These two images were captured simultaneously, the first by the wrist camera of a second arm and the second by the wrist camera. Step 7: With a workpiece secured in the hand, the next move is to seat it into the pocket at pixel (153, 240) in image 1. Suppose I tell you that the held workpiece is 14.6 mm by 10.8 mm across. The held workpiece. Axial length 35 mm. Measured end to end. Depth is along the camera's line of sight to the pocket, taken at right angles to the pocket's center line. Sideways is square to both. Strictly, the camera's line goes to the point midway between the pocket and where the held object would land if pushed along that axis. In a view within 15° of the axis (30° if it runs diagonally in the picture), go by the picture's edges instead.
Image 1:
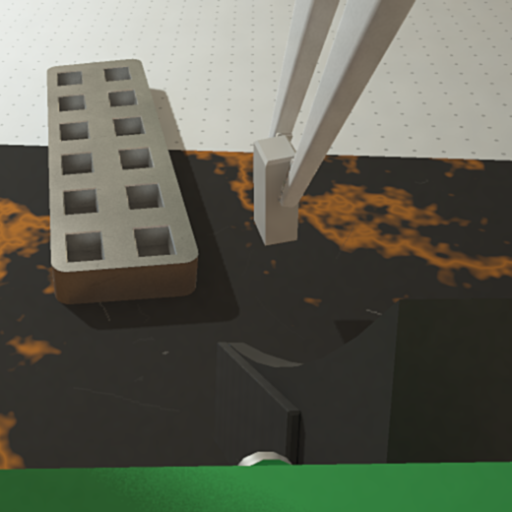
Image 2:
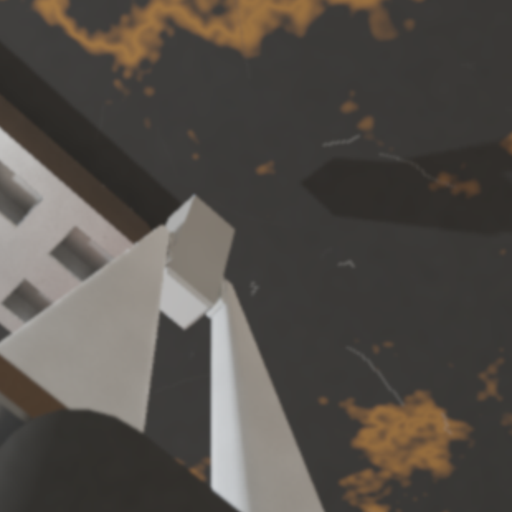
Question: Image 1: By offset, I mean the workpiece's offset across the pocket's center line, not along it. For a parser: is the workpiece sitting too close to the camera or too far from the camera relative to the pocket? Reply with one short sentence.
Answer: It is too close to the camera.
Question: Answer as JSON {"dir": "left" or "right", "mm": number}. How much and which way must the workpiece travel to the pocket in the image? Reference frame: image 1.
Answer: {"dir": "left", "mm": 43}
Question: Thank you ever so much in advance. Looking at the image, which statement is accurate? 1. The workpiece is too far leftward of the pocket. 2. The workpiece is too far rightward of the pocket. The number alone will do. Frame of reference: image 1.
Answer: 2
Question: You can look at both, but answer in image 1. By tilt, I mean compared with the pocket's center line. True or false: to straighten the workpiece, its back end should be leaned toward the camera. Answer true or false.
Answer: false
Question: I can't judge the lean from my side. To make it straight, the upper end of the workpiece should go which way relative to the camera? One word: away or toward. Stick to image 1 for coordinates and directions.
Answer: away
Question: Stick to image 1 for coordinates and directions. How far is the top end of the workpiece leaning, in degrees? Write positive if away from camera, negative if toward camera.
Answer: -3°
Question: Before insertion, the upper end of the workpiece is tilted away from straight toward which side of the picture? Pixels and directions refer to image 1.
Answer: Left
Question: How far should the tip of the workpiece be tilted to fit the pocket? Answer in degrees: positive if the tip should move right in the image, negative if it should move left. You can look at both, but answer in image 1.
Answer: -6°
